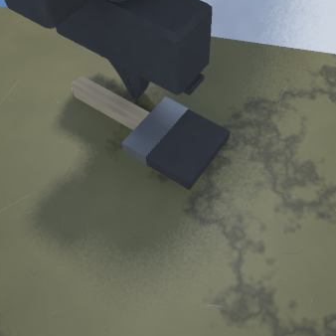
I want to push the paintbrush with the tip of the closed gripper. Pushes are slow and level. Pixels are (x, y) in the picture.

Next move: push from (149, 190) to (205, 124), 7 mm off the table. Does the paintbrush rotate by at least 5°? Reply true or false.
true
